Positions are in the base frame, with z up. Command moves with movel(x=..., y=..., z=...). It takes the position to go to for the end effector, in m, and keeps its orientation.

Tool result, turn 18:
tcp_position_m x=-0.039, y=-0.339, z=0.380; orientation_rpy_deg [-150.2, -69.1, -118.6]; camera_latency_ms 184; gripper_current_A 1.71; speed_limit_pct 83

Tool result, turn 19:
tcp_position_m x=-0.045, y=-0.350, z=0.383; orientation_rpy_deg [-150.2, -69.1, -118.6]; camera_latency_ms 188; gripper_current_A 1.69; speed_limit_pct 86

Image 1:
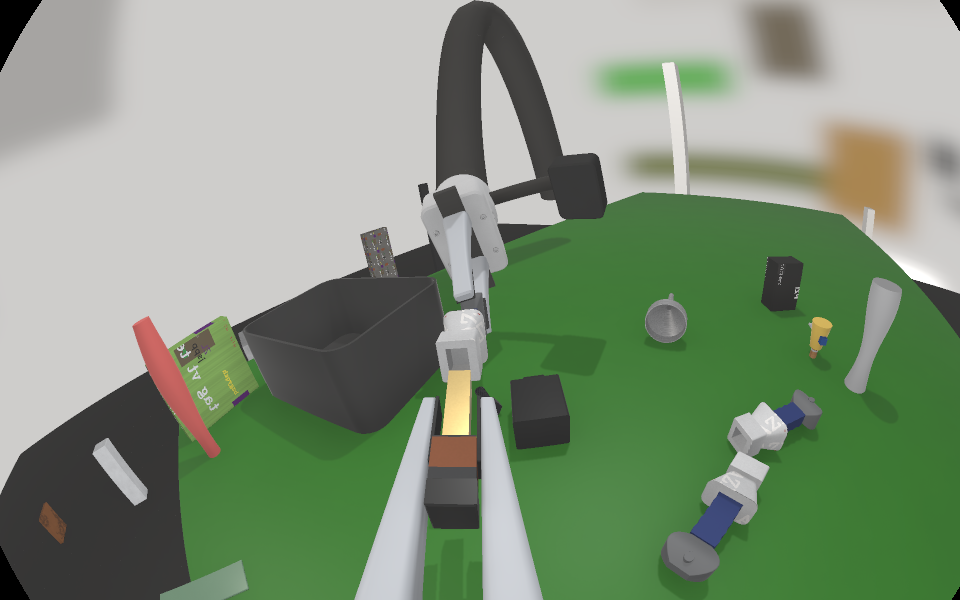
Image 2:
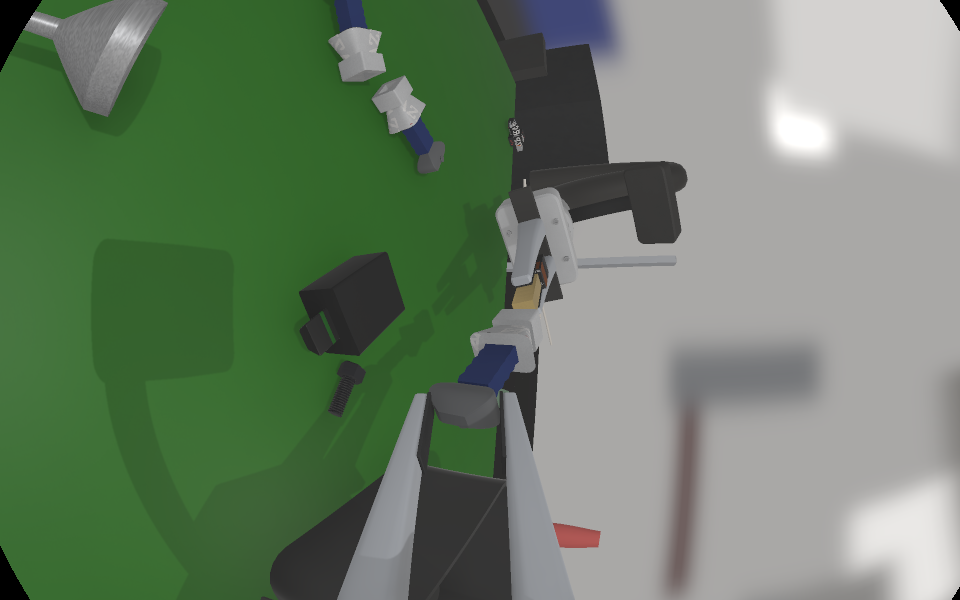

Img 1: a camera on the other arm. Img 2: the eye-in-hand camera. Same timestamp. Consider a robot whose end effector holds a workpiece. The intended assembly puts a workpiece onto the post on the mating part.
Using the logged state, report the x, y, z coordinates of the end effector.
x=-0.045, y=-0.350, z=0.383
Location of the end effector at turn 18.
x=-0.039, y=-0.339, z=0.380
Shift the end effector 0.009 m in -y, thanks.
movel(x=-0.045, y=-0.359, z=0.383)
